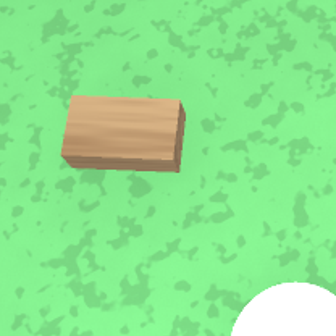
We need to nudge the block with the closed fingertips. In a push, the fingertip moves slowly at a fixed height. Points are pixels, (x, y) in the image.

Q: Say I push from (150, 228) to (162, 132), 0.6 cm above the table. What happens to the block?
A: It slides, and turns counterclockwise by about 35° (seen from above).
